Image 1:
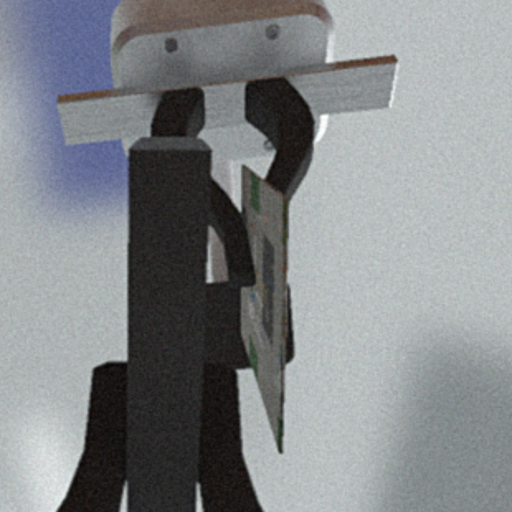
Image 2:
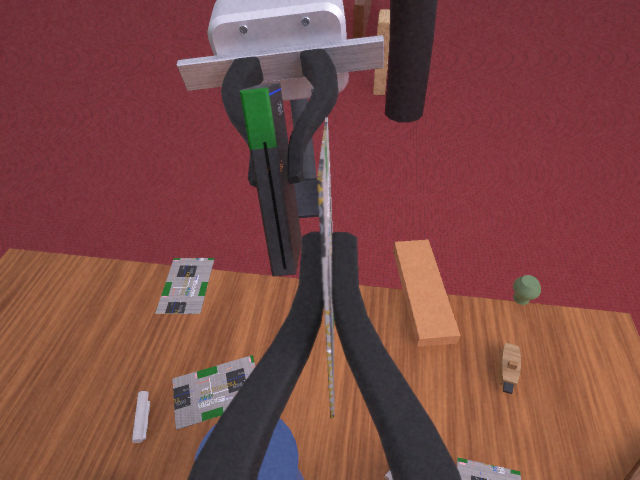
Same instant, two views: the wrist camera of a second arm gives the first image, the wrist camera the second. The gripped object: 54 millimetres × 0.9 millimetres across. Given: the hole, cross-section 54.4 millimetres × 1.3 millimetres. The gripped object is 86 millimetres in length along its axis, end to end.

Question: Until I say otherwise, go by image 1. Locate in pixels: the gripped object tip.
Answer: (284, 335)

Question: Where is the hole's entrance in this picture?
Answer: (171, 303)

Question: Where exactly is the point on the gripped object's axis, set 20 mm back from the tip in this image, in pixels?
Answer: (270, 308)

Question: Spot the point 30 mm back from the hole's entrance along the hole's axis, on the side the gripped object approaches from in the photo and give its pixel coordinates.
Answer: (171, 269)

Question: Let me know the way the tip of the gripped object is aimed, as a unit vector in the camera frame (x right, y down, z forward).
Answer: [-0.05, 0.35, -0.94]

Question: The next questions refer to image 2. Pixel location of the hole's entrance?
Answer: (275, 209)

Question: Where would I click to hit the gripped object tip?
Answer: (329, 189)

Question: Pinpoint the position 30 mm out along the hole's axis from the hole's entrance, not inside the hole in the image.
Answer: (264, 238)

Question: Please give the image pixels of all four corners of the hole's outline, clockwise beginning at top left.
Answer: (263, 145), (266, 144), (286, 267), (283, 267)

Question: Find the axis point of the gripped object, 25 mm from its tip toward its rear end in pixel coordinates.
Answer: (329, 211)

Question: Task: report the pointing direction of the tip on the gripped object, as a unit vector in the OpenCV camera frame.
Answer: [0.02, -0.39, 0.92]

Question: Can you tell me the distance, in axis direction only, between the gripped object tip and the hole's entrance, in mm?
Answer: 5

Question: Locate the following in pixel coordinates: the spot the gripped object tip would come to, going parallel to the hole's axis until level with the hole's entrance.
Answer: (329, 186)

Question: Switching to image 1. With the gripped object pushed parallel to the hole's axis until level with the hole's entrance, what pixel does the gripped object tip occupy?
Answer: (287, 342)

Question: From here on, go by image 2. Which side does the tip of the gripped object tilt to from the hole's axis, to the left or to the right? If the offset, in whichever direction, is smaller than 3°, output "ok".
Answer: ok

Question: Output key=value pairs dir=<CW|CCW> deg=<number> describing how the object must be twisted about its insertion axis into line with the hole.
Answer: dir=CCW deg=3

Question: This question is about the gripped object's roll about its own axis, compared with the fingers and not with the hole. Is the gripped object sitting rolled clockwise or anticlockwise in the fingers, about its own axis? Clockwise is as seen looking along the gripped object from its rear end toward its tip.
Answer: anticlockwise

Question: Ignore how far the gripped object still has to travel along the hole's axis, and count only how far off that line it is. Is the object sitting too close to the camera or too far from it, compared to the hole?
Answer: Too close

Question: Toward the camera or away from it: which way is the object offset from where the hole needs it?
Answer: Toward

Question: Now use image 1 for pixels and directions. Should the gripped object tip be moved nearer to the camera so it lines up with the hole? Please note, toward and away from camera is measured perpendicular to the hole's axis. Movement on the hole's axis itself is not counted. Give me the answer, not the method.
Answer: yes

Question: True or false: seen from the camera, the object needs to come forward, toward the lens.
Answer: True
